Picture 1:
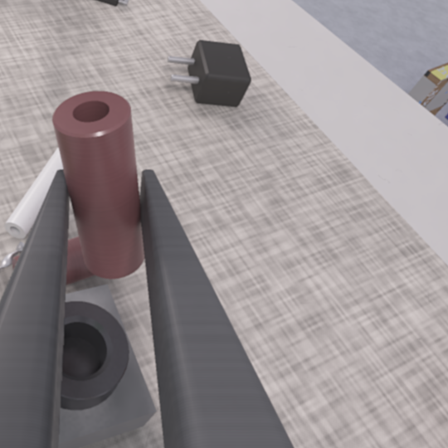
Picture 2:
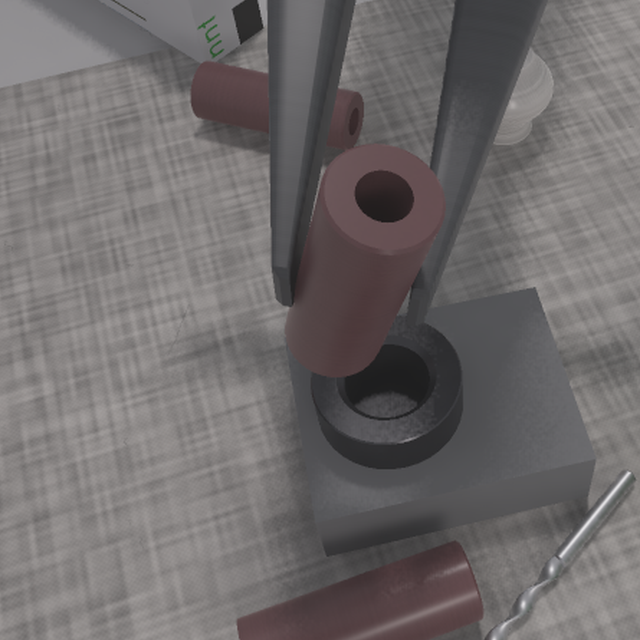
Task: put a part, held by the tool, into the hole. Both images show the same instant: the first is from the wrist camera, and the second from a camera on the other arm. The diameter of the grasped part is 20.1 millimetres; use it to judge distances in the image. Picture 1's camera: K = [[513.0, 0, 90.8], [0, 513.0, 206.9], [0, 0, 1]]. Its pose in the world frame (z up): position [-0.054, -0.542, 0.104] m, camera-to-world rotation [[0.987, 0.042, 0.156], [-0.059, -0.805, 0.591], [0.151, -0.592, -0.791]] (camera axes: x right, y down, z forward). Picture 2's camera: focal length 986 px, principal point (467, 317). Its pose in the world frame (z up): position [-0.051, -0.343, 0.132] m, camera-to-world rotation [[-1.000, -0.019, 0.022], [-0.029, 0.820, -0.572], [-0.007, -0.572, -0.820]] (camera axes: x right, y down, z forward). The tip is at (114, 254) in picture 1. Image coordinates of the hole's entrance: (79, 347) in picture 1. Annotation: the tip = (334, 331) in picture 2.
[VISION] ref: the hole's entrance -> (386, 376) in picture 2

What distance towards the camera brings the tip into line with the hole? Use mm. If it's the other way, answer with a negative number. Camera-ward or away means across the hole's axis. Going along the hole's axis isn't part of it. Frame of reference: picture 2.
-13.0
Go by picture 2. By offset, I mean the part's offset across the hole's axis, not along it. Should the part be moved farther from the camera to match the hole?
Yes
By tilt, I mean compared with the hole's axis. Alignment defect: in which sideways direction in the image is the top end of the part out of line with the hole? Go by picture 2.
Right
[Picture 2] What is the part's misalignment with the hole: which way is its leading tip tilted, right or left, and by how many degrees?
Left, 13 degrees
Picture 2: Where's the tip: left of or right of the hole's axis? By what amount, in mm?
left, 9.8 mm
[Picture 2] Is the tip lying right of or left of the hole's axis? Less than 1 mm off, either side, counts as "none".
left
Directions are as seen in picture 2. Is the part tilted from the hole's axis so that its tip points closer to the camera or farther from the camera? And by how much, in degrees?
farther, 14 degrees
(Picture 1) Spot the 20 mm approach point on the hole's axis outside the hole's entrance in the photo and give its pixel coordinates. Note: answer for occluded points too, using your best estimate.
(87, 324)
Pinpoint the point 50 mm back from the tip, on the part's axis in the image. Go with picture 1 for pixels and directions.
(93, 129)
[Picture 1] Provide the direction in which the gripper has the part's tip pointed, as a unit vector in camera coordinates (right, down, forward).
[0.14, 0.71, 0.69]
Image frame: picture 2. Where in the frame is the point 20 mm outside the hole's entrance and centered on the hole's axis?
(380, 331)
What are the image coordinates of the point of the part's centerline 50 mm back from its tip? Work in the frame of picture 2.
(378, 213)
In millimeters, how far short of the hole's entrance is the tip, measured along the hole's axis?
41.8 mm
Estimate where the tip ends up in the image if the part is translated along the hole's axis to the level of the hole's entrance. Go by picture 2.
(354, 428)
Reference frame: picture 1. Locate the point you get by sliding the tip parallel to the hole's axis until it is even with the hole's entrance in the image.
(94, 310)
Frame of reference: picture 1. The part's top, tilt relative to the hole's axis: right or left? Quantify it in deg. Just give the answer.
left, 18 degrees
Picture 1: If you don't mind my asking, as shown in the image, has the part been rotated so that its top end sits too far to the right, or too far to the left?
Its top end sits 18° too far to the left.
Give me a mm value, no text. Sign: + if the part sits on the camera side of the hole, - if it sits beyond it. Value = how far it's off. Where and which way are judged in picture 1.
-16.3
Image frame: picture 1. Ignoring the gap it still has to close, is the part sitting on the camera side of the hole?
No
